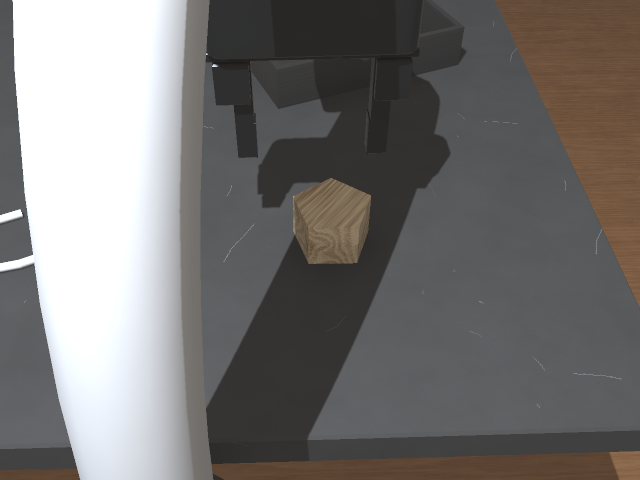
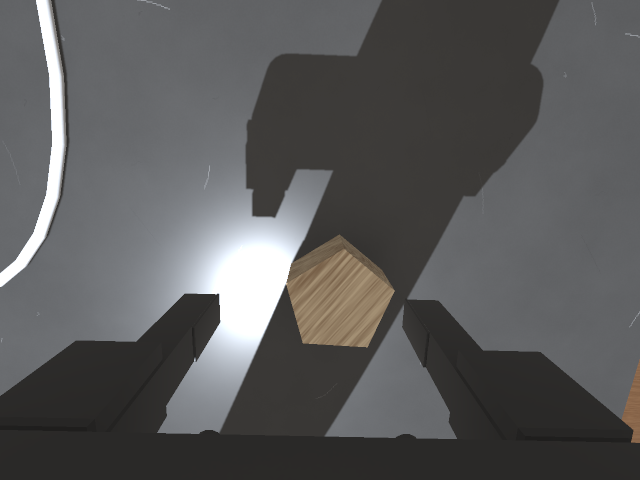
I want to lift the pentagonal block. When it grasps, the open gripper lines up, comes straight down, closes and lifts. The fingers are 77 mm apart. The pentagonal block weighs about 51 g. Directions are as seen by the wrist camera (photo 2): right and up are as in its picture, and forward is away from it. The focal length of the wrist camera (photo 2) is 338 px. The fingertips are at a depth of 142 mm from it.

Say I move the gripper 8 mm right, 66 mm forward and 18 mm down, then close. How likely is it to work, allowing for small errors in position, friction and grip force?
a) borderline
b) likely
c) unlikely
b
